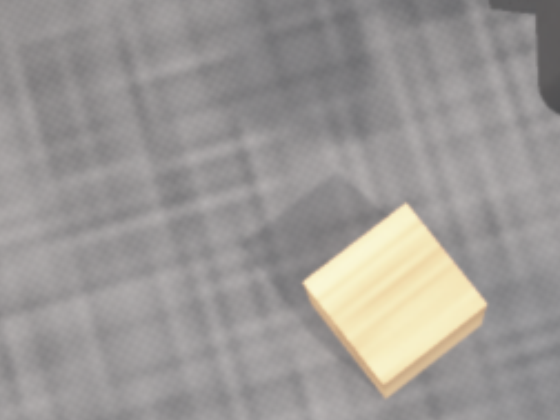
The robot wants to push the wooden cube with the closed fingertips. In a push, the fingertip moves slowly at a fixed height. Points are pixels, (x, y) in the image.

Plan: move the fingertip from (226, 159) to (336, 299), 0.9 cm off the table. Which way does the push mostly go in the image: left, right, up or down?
down

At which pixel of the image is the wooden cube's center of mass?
(395, 304)

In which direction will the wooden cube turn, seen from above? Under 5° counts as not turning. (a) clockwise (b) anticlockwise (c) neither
b
